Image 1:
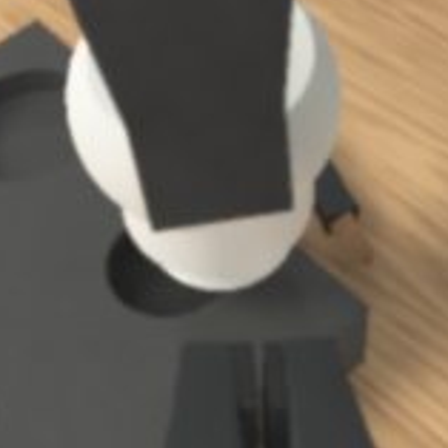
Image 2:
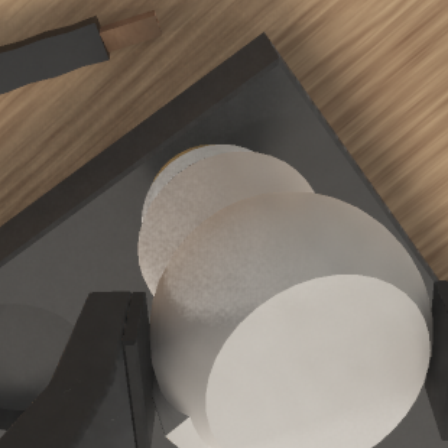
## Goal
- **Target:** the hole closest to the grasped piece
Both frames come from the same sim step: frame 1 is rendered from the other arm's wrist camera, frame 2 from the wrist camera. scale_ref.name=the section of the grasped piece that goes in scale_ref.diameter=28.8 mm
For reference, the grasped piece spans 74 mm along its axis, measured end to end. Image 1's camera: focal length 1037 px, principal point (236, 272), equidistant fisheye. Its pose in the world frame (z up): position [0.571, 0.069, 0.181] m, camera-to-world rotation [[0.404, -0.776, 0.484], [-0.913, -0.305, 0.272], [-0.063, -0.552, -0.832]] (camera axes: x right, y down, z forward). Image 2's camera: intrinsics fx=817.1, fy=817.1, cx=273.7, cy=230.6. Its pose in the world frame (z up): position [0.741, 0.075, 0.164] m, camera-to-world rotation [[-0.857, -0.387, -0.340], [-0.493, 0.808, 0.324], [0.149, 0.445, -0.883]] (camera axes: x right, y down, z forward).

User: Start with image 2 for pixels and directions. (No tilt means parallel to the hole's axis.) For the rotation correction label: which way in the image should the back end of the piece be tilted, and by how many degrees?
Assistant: Left, 10°
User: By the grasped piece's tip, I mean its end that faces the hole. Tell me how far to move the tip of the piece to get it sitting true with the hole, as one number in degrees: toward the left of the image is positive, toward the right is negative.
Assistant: -10°
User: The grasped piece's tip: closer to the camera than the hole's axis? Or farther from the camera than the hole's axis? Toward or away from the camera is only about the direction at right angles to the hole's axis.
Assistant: closer
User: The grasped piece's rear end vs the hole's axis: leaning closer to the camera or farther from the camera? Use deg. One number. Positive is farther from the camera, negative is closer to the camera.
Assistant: 1
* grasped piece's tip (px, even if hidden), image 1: (223, 236)
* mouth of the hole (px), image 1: (169, 262)
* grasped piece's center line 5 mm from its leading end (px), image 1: (222, 227)
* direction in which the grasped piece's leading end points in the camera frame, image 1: [0.04, 0.39, 0.92]
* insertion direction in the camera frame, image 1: [0.06, 0.55, 0.83]
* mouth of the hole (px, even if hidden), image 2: (206, 236)
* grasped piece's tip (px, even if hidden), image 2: (205, 199)
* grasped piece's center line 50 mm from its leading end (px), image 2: (274, 305)
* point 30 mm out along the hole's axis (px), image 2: (216, 297)
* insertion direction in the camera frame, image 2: [-0.15, -0.45, 0.88]
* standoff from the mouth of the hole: 7.4 mm
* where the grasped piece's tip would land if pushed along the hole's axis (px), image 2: (203, 187)
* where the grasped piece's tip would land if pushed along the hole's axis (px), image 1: (225, 254)
